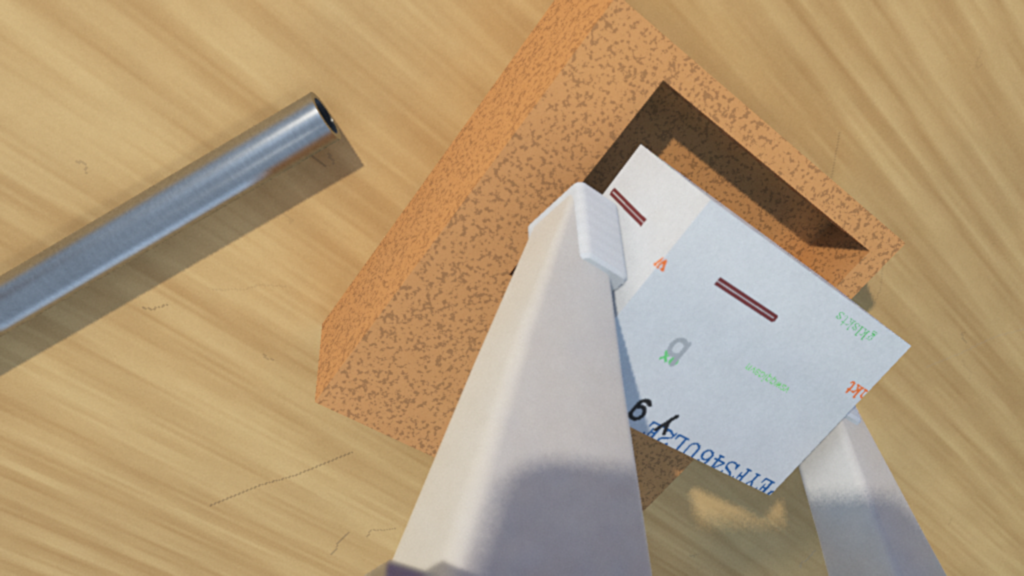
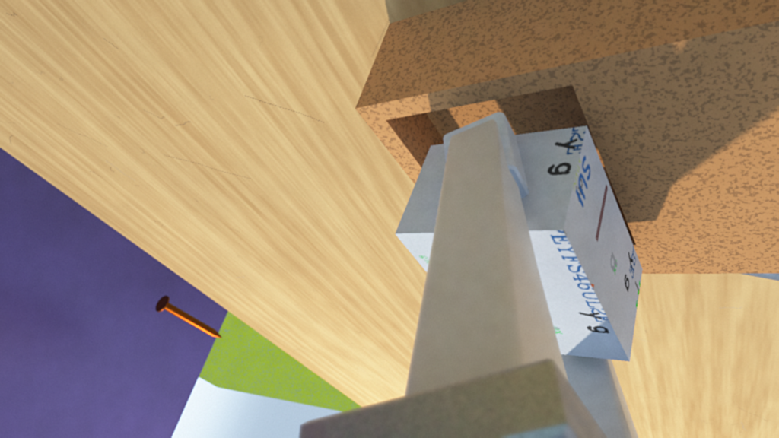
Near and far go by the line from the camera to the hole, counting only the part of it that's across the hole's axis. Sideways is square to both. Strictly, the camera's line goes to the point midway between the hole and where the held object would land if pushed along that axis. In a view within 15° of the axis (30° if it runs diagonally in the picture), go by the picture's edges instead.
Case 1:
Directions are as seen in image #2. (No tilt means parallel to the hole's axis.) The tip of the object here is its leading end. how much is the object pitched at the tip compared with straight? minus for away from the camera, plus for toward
-2°

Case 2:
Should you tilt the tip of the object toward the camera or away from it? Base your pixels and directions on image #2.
toward

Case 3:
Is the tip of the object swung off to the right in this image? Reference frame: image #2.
Yes.

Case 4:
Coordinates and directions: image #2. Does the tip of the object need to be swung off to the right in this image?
No.

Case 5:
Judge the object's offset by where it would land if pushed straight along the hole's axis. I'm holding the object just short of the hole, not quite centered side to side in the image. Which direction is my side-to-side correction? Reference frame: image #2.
Leftward.
